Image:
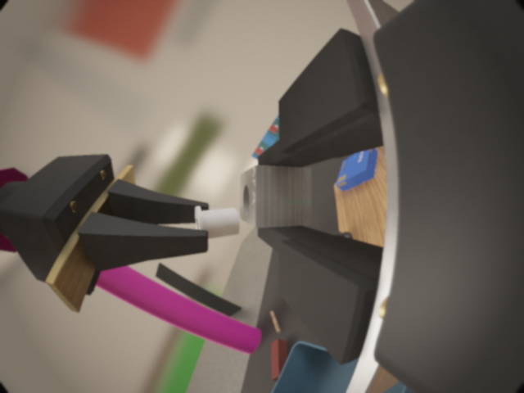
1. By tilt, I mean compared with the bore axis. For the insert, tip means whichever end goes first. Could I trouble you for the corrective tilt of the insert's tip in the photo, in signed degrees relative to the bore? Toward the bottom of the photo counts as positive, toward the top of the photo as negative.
+5°
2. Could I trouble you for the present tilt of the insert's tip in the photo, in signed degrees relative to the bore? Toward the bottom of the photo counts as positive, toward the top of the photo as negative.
-5°
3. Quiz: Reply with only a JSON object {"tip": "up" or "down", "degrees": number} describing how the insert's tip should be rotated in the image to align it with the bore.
{"tip": "down", "degrees": 5}
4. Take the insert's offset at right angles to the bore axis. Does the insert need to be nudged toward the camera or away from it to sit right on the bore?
Toward it
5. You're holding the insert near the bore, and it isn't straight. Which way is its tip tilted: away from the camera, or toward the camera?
away
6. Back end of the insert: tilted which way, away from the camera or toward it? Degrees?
Toward the camera, 8°
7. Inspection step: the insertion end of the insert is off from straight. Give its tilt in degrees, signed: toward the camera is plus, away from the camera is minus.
-8°
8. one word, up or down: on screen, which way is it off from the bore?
down
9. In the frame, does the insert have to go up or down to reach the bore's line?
It has to go up in the frame.
